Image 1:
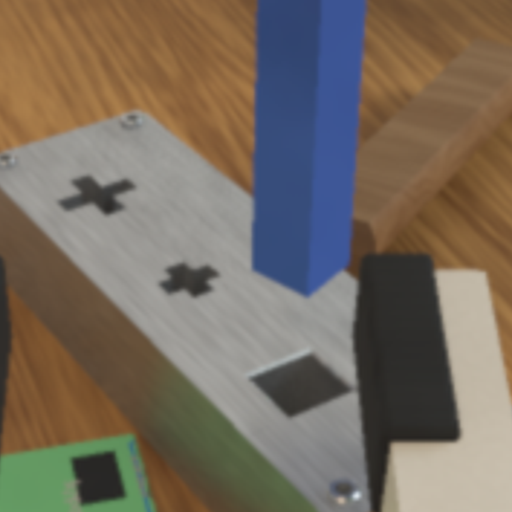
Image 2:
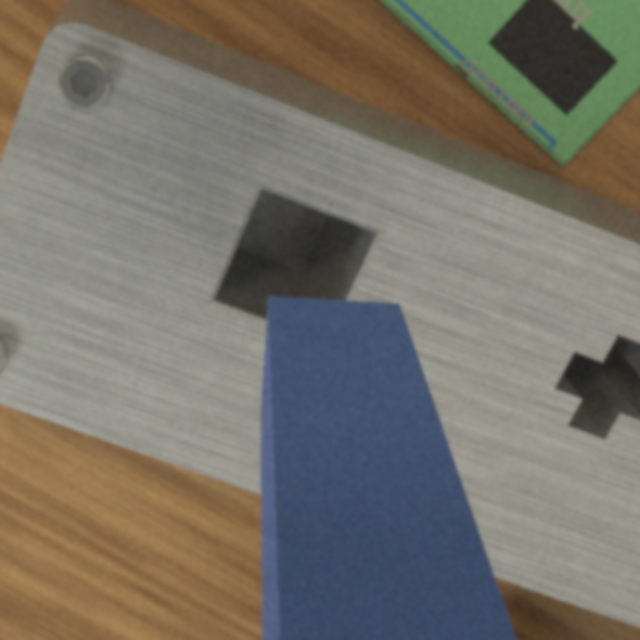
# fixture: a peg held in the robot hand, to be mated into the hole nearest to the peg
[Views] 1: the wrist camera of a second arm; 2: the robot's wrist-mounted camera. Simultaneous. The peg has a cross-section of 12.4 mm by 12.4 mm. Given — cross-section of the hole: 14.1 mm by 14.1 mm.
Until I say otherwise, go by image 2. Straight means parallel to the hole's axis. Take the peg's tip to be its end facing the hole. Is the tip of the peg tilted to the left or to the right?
The tip is tilted to the right.

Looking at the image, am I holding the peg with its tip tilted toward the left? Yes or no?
No

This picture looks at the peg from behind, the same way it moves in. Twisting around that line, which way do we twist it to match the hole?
Clockwise.

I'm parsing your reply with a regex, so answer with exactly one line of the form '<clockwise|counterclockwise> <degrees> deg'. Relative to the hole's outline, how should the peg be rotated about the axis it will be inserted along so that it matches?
clockwise 19 deg

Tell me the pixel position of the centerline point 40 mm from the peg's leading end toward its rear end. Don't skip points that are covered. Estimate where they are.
[360, 562]

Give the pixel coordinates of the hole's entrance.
[295, 268]

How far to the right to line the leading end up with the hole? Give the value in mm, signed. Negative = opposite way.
0

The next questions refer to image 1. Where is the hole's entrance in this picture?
[300, 382]

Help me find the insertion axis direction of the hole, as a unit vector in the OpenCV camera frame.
[0.05, 0.86, 0.51]

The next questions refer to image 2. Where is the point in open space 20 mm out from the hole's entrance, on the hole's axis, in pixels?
[315, 330]

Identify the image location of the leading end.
[328, 359]

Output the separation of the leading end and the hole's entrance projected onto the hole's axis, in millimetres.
24 mm

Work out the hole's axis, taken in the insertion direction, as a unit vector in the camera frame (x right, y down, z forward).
[0.00, -0.36, 0.93]

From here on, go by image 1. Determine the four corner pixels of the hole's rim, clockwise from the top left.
[247, 375], [310, 350], [353, 388], [289, 416]

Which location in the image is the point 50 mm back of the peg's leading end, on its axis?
[310, 21]

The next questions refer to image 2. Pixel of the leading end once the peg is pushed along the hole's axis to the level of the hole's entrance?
[302, 281]

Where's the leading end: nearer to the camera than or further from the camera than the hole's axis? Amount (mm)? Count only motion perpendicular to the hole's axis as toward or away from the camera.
further, 2 mm

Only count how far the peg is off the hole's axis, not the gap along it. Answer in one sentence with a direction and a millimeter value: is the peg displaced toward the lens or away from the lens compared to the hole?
It is displaced 2 mm away from the lens.

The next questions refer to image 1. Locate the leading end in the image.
[300, 269]

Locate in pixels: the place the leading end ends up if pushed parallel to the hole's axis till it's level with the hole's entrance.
[301, 376]

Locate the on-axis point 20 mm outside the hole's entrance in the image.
[299, 293]

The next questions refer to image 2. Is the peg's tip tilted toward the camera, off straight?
No.

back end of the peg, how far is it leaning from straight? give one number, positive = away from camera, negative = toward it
-3°
